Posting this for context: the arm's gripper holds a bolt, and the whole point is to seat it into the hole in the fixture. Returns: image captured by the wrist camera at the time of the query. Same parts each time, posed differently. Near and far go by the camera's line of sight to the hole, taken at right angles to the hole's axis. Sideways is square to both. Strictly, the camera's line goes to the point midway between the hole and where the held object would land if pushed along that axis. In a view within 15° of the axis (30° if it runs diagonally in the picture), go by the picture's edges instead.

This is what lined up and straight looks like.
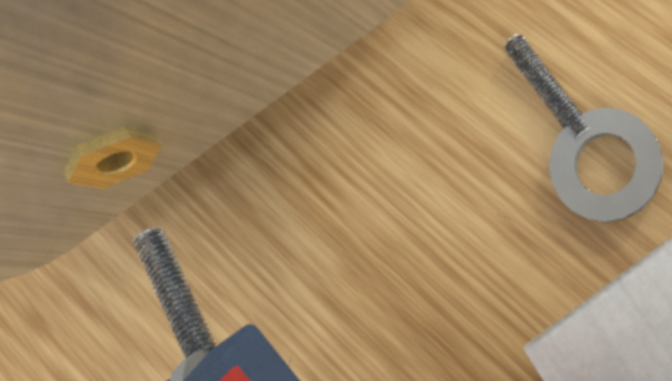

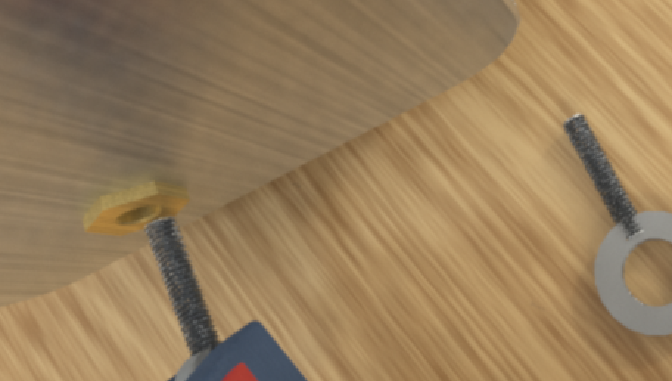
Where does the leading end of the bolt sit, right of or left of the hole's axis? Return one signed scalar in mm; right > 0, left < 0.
2.1

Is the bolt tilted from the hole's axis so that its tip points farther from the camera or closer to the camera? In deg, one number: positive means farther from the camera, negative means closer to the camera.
-3

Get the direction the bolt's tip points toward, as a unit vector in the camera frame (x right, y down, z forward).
[-0.43, -0.87, 0.23]

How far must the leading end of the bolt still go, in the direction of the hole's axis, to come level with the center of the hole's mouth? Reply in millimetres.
0.7 mm

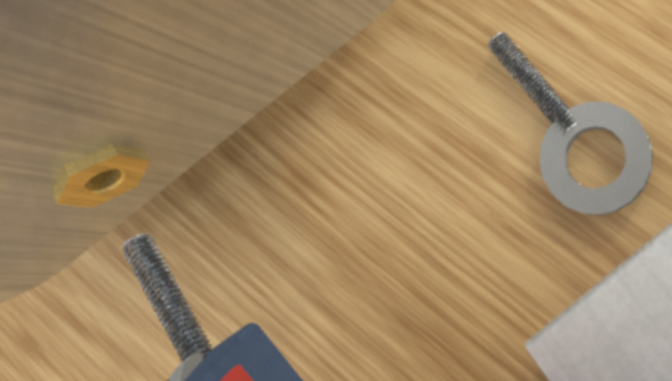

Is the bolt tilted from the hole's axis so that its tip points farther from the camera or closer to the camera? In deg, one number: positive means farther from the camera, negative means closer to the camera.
0

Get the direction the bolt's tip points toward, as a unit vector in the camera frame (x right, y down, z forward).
[-0.57, -0.77, 0.29]

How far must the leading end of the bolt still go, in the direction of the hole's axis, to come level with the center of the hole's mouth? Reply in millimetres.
9.9 mm

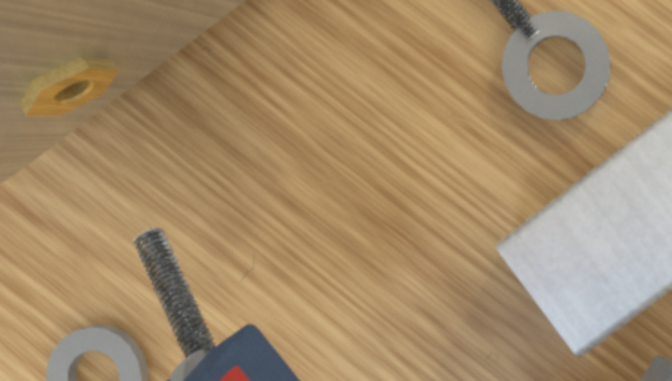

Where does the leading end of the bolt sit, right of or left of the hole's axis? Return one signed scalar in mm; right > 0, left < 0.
-1.8

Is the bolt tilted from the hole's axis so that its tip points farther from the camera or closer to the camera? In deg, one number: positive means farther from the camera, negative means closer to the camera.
12

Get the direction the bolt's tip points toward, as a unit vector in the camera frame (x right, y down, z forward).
[-0.52, -0.79, 0.31]

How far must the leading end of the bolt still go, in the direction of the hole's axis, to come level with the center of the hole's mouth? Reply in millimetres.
21.0 mm

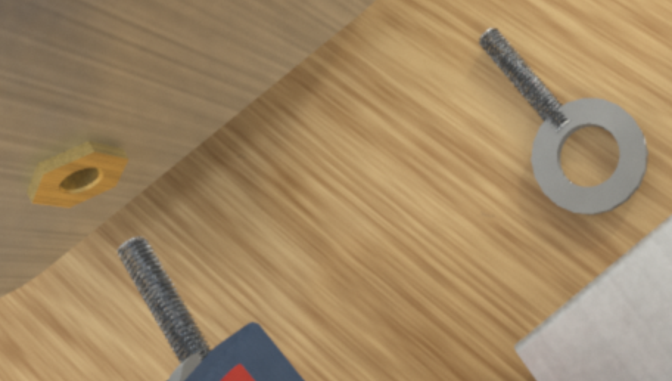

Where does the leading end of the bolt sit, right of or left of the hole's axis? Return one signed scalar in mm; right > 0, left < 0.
1.7

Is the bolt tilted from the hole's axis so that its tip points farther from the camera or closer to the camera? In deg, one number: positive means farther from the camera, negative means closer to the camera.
0

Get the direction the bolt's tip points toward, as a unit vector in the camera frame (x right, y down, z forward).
[-0.60, -0.75, 0.28]

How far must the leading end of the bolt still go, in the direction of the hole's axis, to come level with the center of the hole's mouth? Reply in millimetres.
10.0 mm

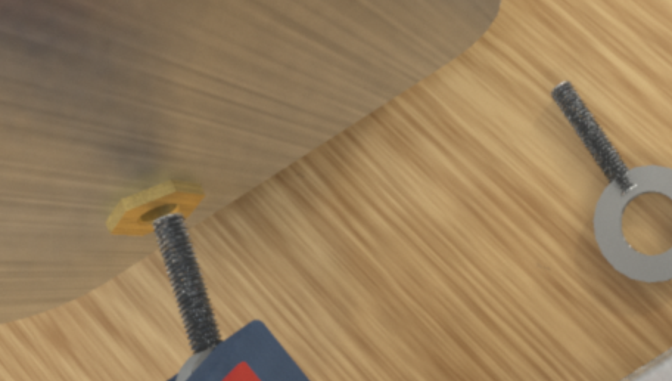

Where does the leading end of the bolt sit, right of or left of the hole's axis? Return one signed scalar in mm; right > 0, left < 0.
0.8

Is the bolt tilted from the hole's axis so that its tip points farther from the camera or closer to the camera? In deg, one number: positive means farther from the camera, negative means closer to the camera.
-5

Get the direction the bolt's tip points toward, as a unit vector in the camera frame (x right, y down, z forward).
[-0.39, -0.89, 0.22]

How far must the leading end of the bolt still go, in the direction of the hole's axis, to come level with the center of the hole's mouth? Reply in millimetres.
2.0 mm

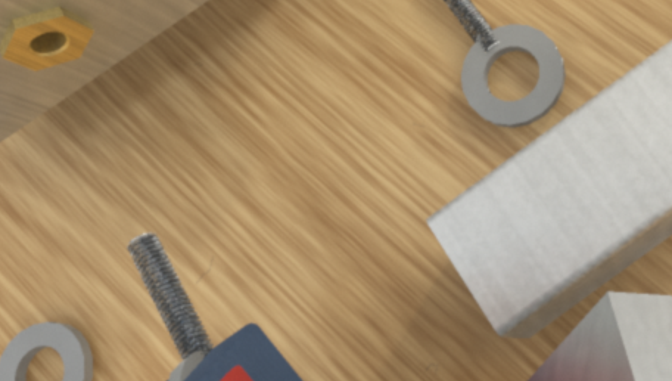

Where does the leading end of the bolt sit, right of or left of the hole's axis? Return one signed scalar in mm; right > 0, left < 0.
0.7

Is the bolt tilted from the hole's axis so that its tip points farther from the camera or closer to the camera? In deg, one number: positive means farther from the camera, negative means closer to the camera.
2

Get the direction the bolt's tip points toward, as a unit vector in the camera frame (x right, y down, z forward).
[-0.56, -0.76, 0.32]

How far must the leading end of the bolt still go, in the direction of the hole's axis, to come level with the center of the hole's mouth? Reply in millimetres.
34.4 mm

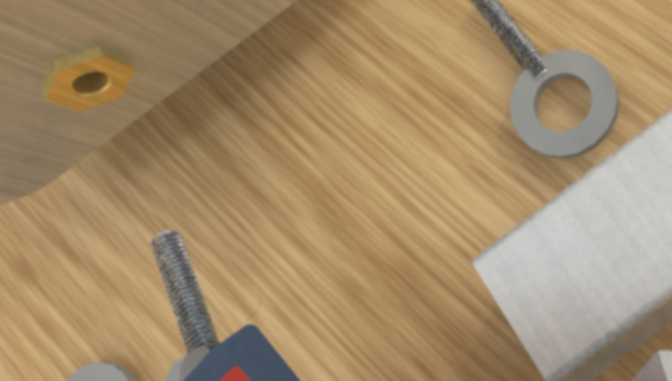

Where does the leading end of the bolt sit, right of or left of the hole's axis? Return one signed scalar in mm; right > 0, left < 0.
1.4

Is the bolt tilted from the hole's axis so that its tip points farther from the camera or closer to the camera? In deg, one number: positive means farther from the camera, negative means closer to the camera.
4

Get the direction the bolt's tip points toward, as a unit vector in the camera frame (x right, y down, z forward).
[-0.48, -0.75, 0.45]

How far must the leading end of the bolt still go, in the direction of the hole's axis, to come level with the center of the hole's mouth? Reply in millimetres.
25.5 mm
